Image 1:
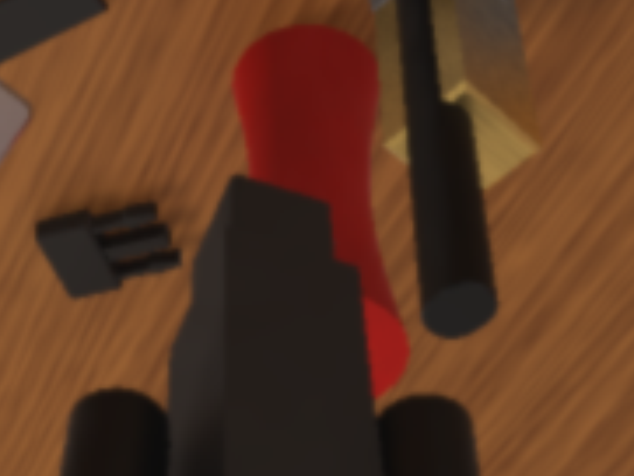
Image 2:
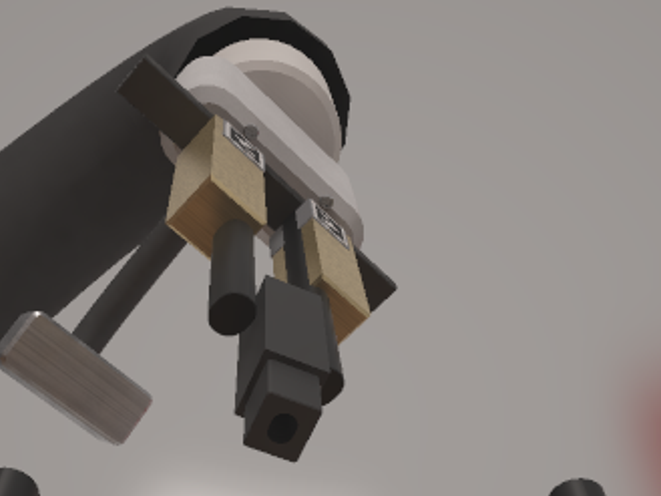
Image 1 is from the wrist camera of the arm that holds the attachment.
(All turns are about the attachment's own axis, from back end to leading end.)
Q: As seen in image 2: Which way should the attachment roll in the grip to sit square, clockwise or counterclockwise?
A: Clockwise

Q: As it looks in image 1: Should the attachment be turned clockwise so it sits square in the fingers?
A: No

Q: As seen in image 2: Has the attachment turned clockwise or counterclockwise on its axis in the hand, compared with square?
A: Counterclockwise

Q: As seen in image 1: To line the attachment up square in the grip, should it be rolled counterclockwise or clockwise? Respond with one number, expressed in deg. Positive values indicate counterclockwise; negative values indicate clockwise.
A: 20
